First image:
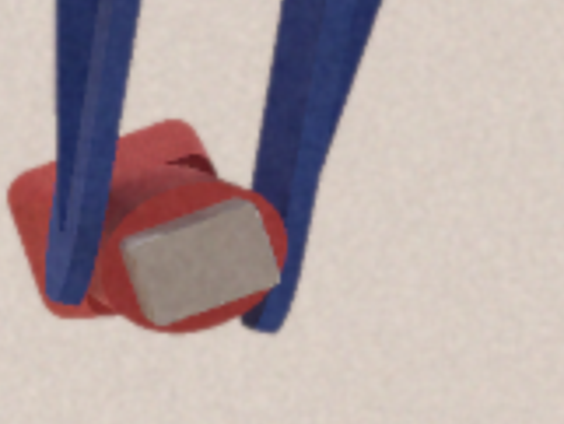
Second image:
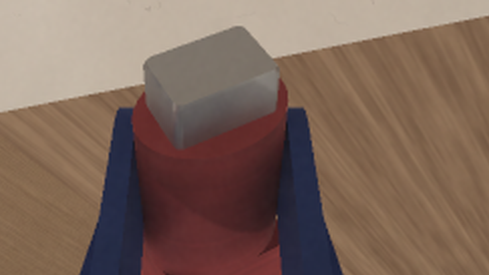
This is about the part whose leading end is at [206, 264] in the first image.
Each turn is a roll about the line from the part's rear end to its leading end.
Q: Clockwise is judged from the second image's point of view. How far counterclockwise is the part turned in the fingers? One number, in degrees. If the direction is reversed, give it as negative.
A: 28
